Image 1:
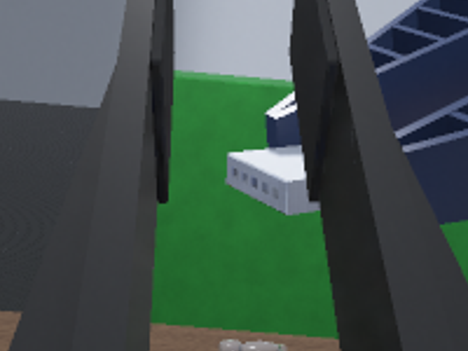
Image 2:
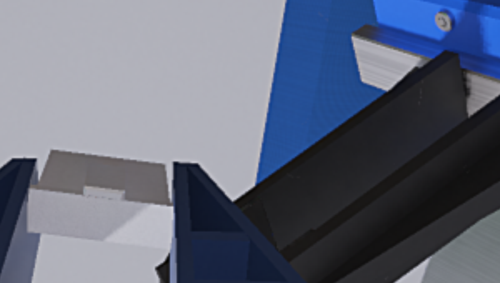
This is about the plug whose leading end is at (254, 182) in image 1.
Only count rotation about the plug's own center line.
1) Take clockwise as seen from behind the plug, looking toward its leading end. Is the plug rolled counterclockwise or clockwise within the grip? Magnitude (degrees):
clockwise, 6 degrees
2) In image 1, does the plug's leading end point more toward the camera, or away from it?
toward
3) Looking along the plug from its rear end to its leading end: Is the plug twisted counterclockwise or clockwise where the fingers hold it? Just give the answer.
clockwise
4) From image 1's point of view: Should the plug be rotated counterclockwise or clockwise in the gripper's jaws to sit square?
clockwise
